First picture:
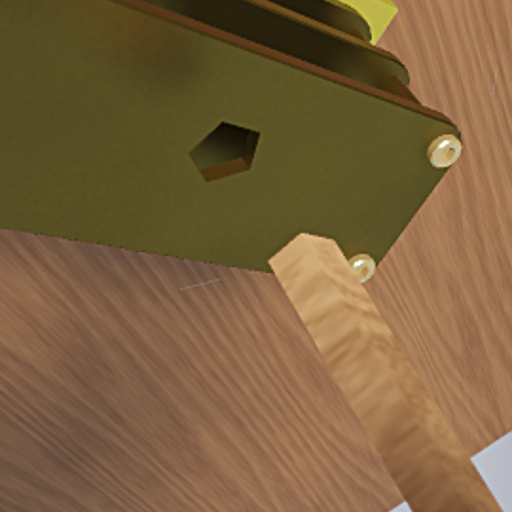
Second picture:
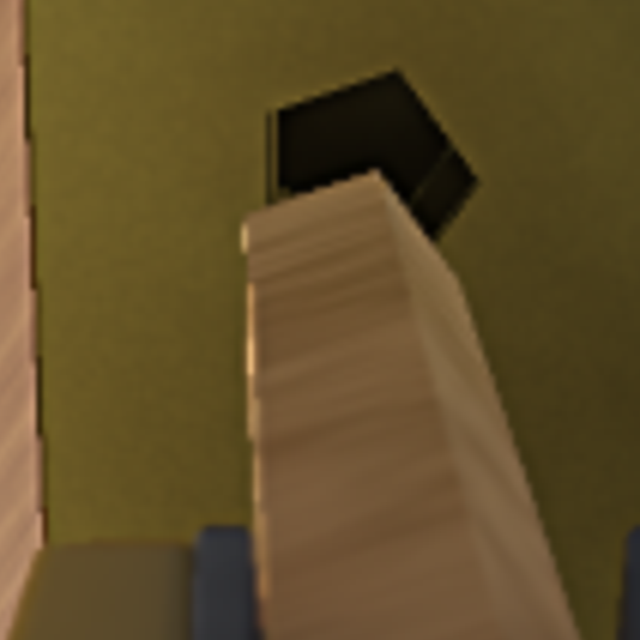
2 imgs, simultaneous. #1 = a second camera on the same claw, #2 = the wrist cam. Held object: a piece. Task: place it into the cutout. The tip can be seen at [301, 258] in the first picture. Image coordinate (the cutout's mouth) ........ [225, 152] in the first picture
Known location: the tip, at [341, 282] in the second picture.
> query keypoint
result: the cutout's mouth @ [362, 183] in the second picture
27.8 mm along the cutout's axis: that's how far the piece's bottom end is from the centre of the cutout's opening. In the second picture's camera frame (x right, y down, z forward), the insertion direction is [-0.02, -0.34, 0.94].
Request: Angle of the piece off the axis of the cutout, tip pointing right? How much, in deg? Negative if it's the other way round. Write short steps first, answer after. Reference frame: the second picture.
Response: Tip at [341, 282]
50 mm back along its center line: [393, 573]
If it were straight, that would be at [327, 573]
The difference has a component of 66.2 px right
At about 29.14 px/mm, that's 66.2 / 29.14 = 2.3 mm
Its back end leans asin(2.3 / 50) = 3° that way, so its tip points left
=> -3
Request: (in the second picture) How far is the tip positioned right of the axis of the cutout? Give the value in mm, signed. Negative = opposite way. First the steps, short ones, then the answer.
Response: Tip at [341, 282], cutout at [362, 183]
Gap along the axis ≈ 27.8 mm
Pushed straight in, it lands at [346, 182]
Its miss has a component of 15.9 px left
Scale that way ≈ 18.06 px/mm
Offset = 15.9 / 18.06 = 0.9 mm
=> -0.9
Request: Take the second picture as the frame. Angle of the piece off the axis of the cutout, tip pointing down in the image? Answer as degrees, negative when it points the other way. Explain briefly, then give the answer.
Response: Tip at [341, 282]
50 mm back along its center line: [393, 573]
If it were straight, that would be at [327, 573]
The difference has a component of 1.6 px down in the image
At about 28.05 px/mm, that's 1.6 / 28.05 = 0.1 mm
Its back end leans asin(0.1 / 50) = 0° that way
=> 0
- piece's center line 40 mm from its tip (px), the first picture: [423, 462]
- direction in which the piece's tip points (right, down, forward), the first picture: [-0.51, -0.71, 0.49]
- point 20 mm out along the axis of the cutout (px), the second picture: [360, 252]
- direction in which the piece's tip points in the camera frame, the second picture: [-0.06, -0.34, 0.94]
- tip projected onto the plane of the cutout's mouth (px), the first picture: [228, 148]
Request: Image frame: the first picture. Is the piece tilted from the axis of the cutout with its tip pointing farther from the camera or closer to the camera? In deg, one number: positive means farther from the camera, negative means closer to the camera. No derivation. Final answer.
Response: -1
